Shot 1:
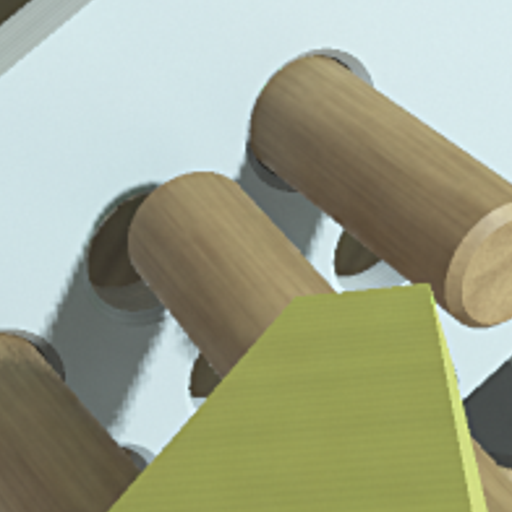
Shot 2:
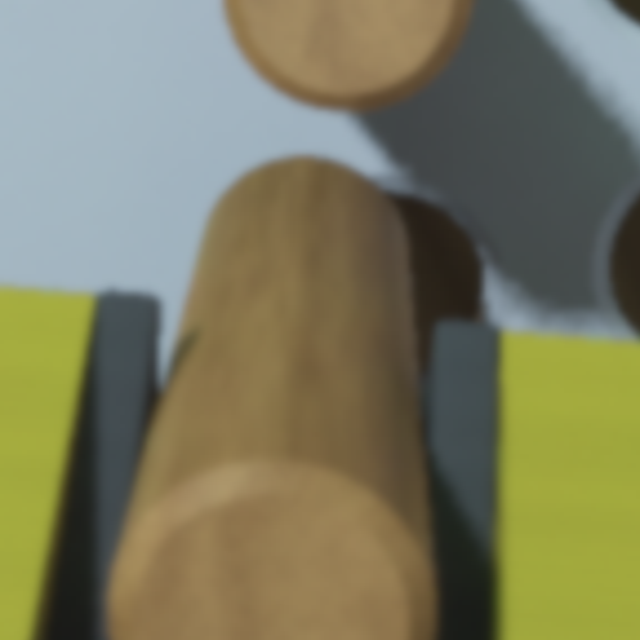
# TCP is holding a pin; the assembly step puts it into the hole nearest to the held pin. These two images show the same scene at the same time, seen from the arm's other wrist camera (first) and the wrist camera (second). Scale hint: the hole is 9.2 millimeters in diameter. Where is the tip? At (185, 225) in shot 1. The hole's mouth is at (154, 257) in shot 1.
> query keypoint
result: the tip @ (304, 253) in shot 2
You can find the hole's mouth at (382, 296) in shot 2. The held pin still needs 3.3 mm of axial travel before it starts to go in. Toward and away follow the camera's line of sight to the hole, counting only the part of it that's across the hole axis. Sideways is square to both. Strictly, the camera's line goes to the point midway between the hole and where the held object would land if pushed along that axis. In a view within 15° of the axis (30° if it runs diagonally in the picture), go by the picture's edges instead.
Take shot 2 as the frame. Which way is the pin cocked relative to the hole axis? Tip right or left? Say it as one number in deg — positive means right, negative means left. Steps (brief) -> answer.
Tip at (304, 253)
30 mm back along its center line: (285, 465)
If it were straight, that would be at (276, 390)
The difference has a component of 8.9 px right
At about 31.99 px/mm, that's 8.9 / 31.99 = 0.3 mm
Its back end leans asin(0.3 / 30) = 1° that way, so its tip points left
Answer: -1
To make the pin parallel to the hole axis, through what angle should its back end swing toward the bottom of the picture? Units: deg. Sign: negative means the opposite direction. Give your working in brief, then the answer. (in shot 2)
Tip at (304, 253)
30 mm back along its center line: (285, 465)
If it were straight, that would be at (276, 390)
The difference has a component of 75.5 px toward the bottom of the picture
At about 31.11 px/mm, that's 75.5 / 31.11 = 2.4 mm
Its back end leans asin(2.4 / 30) = 5° that way, so its tip points toward the top of the picture
Answer: -5
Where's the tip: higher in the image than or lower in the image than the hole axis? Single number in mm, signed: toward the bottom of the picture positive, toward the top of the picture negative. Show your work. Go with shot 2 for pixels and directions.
Tip at (304, 253), hole at (382, 296)
Gap along the axis ≈ 3.3 mm
Pushed straight in, it lands at (306, 242)
Its miss has a component of 53.9 px toward the top of the picture
Scale that way ≈ 22.71 px/mm
Offset = 53.9 / 22.71 = 2.4 mm
Answer: -2.4
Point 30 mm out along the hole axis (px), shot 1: (405, 500)
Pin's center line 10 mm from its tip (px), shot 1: (253, 305)
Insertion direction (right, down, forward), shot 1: [-0.57, -0.53, 0.63]
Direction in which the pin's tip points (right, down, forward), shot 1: [-0.51, -0.58, 0.63]
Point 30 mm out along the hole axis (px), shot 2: (381, 443)
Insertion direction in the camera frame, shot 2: [0.03, -0.19, 0.98]
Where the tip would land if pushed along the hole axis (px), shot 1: (161, 203)
